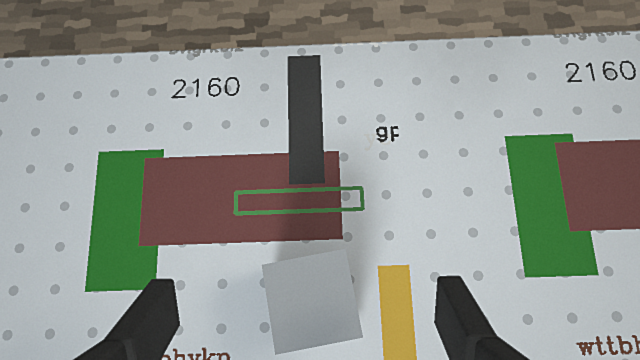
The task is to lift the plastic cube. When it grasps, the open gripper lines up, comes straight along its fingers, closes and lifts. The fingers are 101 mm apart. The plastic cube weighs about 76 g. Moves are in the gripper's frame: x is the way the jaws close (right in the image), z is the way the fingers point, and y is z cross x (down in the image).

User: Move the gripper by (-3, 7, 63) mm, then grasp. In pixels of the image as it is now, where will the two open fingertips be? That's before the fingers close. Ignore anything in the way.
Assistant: (215, 246) and (399, 244)

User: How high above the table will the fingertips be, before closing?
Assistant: 32 mm

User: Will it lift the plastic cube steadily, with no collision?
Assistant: Yes.

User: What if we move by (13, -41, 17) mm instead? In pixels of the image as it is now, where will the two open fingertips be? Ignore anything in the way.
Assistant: (211, 189) and (462, 186)

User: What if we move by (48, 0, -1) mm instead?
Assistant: (299, 303) and (563, 301)
